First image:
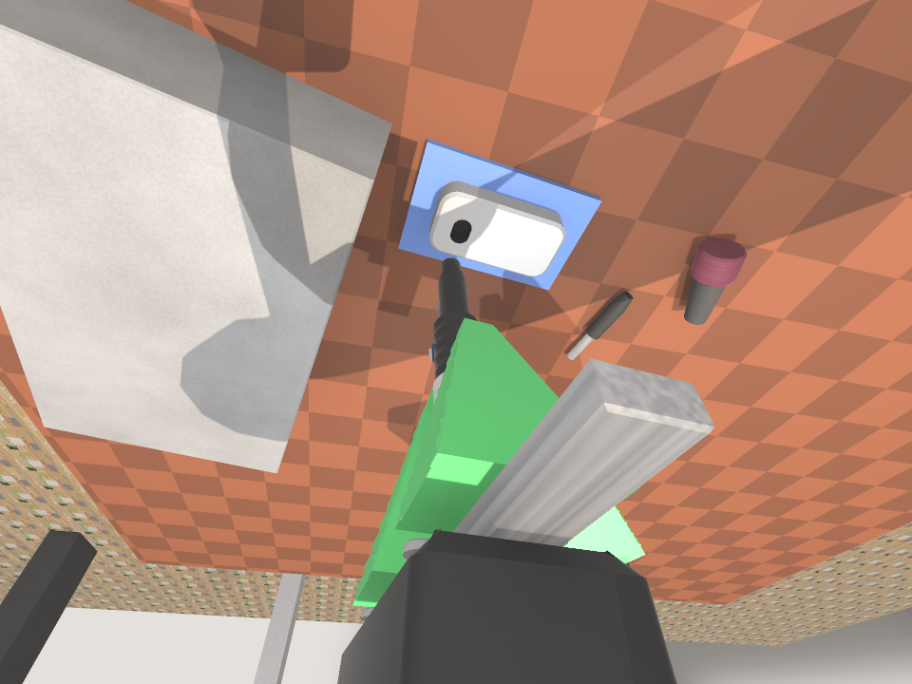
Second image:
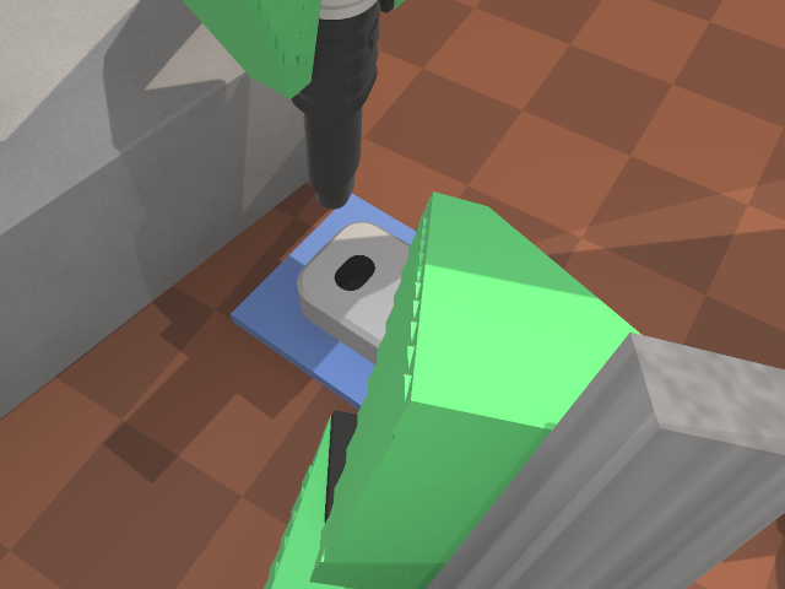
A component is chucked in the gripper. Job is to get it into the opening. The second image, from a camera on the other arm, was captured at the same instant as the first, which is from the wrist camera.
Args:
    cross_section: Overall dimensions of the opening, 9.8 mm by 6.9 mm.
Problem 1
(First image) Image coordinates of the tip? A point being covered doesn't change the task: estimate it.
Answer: (450, 269)
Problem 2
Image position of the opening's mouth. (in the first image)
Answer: (460, 231)
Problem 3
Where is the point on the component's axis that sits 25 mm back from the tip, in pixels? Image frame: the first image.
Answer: (455, 323)
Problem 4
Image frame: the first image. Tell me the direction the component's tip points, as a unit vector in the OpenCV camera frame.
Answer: [-0.07, -0.72, 0.69]
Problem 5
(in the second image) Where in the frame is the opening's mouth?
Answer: (354, 272)
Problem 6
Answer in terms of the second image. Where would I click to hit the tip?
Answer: (335, 190)
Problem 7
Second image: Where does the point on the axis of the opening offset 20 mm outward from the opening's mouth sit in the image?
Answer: (351, 214)
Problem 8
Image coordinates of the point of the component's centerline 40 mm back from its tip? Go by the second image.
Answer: (332, 22)
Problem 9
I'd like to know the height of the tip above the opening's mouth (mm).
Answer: 25 mm
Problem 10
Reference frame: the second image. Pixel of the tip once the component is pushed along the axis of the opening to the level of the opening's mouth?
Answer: (341, 264)
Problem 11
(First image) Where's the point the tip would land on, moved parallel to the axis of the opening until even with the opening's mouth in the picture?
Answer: (451, 229)
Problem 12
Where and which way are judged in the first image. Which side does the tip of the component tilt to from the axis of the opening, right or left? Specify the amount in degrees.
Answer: Left, 4 degrees
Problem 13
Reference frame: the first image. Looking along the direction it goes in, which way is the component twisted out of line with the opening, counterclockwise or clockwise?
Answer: It's twisted 19° counterclockwise out of line.
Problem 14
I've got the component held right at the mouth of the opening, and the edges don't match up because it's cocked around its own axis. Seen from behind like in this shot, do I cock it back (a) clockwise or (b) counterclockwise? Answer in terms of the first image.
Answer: a
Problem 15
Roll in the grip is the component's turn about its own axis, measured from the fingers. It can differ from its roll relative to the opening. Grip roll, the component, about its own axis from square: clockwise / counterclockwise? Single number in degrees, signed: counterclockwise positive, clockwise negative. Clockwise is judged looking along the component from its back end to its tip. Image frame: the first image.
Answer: 19
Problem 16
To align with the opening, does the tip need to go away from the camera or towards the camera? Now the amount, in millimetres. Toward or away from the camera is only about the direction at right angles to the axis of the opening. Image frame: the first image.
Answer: Away, 1 mm
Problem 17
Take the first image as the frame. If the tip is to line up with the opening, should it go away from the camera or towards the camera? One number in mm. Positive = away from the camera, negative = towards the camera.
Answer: 1
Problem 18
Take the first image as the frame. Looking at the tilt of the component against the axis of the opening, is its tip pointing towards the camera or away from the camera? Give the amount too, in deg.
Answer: Towards, 2 degrees
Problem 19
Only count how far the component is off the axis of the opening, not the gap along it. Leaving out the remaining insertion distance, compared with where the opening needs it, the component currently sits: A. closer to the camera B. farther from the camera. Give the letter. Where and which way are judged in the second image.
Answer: B
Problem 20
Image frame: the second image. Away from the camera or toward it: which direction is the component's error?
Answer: Away from the camera.
